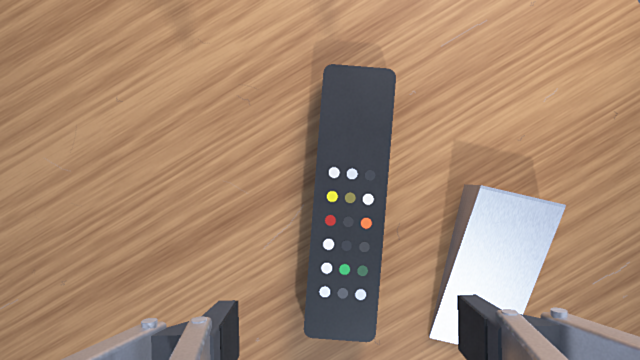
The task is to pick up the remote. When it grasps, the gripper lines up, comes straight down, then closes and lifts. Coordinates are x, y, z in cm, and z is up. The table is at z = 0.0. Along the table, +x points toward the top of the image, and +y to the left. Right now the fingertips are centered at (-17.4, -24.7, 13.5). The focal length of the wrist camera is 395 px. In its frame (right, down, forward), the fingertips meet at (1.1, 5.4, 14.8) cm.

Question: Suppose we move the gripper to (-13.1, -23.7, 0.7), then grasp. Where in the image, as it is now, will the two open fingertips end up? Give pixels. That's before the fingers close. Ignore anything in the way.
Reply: (261, 195) and (378, 193)

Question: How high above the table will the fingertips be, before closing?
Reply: 0.7 cm

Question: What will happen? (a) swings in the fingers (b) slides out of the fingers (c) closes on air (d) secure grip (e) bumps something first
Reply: e

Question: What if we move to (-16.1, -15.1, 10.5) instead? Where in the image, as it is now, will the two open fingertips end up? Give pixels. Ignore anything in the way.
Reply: (38, 274) and (220, 269)

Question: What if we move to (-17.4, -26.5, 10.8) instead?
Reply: (291, 304) and (475, 299)

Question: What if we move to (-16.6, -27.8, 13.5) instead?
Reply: (321, 306) and (539, 300)

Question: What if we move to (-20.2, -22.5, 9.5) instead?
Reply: (209, 354) and (380, 349)

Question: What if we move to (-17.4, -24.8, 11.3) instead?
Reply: (251, 307) and (441, 303)

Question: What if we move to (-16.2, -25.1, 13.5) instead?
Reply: (248, 296) and (466, 290)
